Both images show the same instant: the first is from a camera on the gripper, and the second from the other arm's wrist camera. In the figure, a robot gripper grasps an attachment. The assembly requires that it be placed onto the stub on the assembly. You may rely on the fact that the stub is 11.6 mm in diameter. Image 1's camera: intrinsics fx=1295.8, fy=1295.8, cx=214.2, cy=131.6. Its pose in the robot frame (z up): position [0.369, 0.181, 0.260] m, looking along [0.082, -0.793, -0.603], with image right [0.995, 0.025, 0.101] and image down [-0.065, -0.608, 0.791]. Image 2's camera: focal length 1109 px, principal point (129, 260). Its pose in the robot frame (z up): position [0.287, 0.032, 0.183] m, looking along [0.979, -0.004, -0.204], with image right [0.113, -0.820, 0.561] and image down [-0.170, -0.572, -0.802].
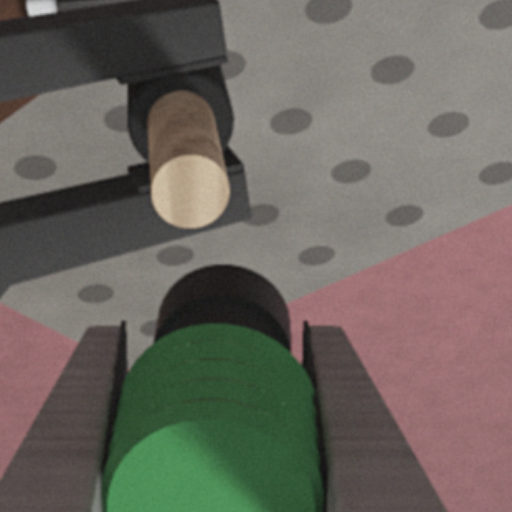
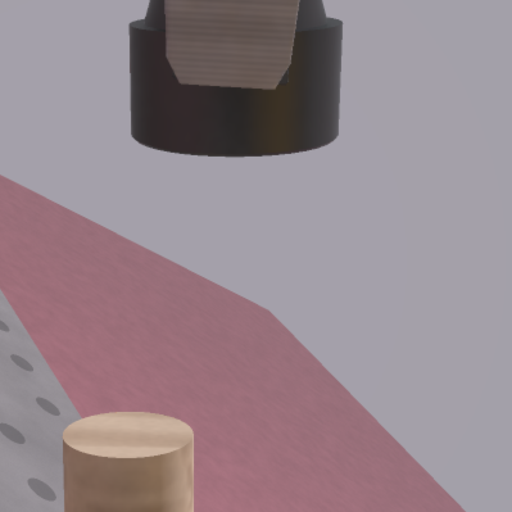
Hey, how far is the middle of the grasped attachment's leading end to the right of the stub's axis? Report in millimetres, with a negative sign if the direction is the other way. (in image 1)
+1.9

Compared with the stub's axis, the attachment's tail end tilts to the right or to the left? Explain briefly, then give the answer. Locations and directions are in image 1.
Leading end at (223, 324)
30 mm back along its center line: (215, 448)
If it were straight, that would be at (243, 445)
The difference has a component of 28.5 px to the left
At about 9.11 px/mm, that's 28.5 / 9.11 = 3.1 mm
Its tail end leans asin(3.1 / 30) = 6° that way, so its leading end points to the right
Final answer: left

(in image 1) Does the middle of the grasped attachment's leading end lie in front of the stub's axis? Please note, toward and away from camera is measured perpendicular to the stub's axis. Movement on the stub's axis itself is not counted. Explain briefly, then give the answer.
Image 1: leading end at (223, 324), stub at (190, 191)
Image 2: leading end at (233, 135), stub at (127, 433)
Let g be the gap along the axis, d the offset away from image 1's camera, and s the offset to the right in image 1
s ≈ 1.9 mm
In image 1 it looks 17.8 mm out along the axis: 0.35 g + 0.94 d - 0.01 s = 17.8
In image 2 it looks 25.0 mm out along the axis: 0.94 g - 0.01 d + 0.35 s = 25.0
Solving: g = 26.0 mm, d = 9.3 mm
Final answer: no

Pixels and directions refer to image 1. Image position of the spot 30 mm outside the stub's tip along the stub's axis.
(201, 274)

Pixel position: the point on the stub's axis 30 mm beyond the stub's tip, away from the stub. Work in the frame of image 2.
(123, 91)

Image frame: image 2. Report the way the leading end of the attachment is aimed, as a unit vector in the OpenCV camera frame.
[0.02, 0.95, 0.30]

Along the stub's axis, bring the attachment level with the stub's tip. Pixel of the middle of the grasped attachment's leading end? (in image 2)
(231, 425)

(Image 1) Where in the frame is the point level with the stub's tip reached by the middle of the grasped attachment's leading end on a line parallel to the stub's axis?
(211, 247)
